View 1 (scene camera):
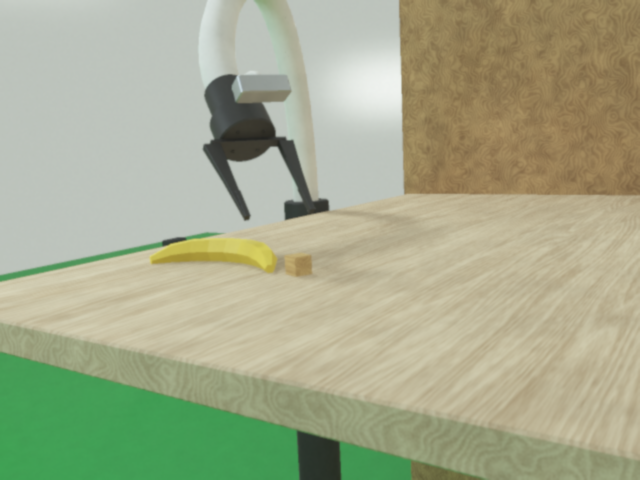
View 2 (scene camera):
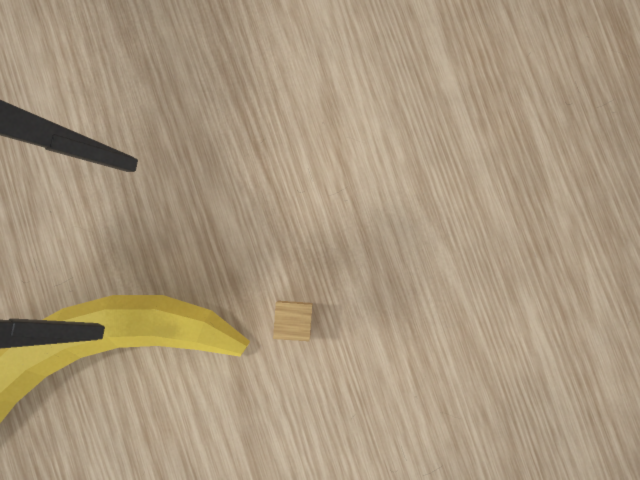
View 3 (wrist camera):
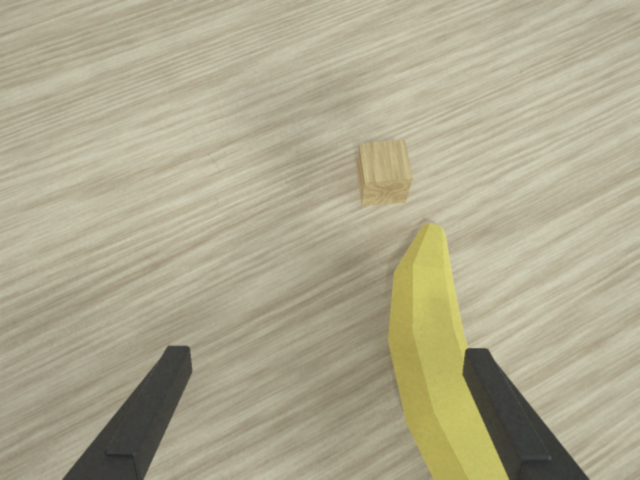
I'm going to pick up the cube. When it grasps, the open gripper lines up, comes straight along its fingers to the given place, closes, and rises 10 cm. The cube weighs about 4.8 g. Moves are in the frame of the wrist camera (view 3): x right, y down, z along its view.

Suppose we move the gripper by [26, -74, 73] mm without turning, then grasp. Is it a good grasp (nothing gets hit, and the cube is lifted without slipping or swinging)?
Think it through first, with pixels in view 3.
Open fingertips: [297, 146] and [471, 147]
Their height above the table: 18 mm
Way in: clear.
The fingers overlap it by 7 mm from their tips.
Width at the pads: 20 mm
Once gripped, the pads press on it head-on.
Weight: about 4.8 g
Center of mass: [382, 173]
The pads can hold that.
Answer: Yes.

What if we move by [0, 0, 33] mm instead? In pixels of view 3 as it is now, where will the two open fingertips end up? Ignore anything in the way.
[217, 335] and [434, 337]

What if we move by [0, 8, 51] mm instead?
[227, 346] and [422, 348]

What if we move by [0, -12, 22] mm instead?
[209, 304] and [442, 306]

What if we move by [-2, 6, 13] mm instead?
[197, 367] and [444, 370]

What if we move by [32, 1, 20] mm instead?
[307, 346] and [543, 348]

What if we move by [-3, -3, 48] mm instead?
[217, 319] and [416, 320]

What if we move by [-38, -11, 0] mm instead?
[58, 318] and [328, 320]
